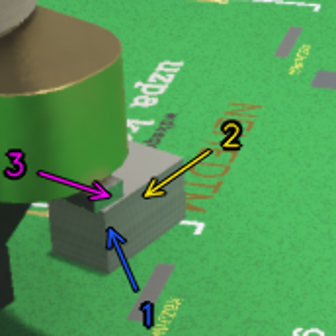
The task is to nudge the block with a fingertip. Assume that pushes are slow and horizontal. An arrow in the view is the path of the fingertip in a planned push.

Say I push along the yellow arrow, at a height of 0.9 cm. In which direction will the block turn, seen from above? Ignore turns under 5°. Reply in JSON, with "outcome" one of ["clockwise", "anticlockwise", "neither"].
{"outcome": "neither"}
